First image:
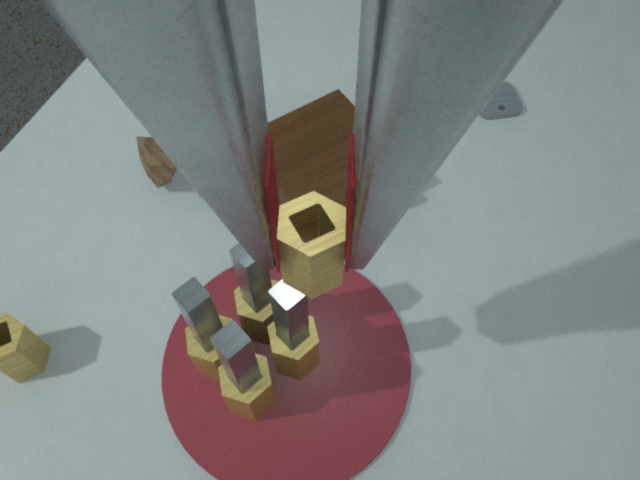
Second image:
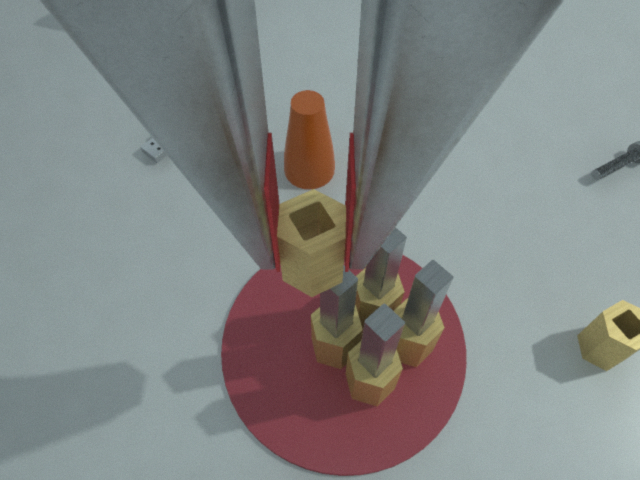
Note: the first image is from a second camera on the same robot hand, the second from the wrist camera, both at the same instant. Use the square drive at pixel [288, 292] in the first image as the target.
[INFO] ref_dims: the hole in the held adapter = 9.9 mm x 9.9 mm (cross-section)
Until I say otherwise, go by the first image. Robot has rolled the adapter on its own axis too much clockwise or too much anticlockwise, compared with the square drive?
clockwise
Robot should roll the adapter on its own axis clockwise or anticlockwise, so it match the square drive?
anticlockwise
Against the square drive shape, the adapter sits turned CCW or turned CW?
CW
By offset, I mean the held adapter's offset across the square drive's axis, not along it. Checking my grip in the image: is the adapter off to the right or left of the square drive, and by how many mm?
Right, 8.6 mm
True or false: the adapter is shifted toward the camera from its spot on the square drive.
False
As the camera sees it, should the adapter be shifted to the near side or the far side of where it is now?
the near side
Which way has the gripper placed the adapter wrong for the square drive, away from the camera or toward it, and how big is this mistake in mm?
Away from the camera, 1.4 mm.
